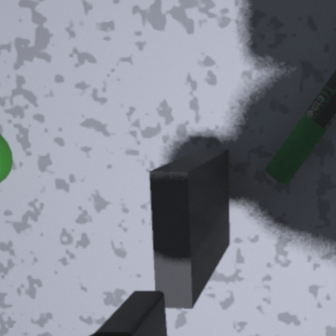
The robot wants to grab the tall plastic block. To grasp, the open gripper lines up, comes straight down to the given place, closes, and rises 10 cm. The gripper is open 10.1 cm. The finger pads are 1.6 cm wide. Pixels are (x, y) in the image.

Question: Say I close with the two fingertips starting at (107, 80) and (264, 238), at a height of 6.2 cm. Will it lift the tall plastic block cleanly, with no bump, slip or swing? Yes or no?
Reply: No
